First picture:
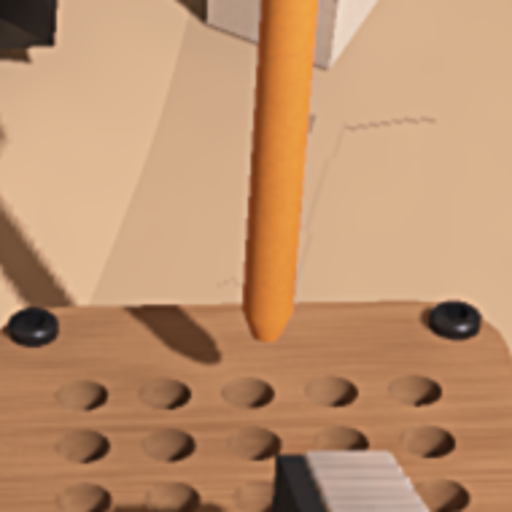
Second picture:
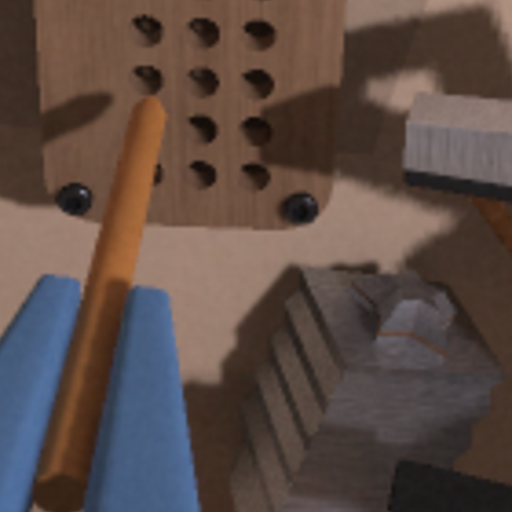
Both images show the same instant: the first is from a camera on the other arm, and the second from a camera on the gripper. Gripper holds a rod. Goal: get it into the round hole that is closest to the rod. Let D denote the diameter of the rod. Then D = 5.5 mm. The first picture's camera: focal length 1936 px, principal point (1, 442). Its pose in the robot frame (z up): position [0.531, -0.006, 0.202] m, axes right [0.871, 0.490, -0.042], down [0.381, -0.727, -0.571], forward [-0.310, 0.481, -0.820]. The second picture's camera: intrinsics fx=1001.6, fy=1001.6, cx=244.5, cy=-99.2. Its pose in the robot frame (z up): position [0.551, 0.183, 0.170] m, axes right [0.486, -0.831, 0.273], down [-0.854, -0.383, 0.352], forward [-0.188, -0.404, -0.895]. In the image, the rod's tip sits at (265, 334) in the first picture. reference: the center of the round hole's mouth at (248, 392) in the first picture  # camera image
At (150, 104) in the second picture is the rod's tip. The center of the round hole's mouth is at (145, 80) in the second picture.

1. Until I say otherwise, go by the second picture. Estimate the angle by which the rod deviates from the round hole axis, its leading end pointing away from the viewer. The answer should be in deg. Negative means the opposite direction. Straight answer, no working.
1
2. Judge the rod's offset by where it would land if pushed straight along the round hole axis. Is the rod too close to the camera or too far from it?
Too close
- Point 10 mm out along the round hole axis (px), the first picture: (251, 319)
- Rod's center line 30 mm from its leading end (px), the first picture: (283, 84)
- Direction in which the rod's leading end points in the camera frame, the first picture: [0.02, 0.80, 0.60]
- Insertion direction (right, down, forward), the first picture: [0.04, 0.79, 0.61]
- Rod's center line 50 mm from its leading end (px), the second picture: (95, 341)
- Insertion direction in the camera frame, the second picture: [0.03, -0.36, 0.93]
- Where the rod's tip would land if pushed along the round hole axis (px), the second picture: (157, 74)
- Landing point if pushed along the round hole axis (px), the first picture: (261, 403)
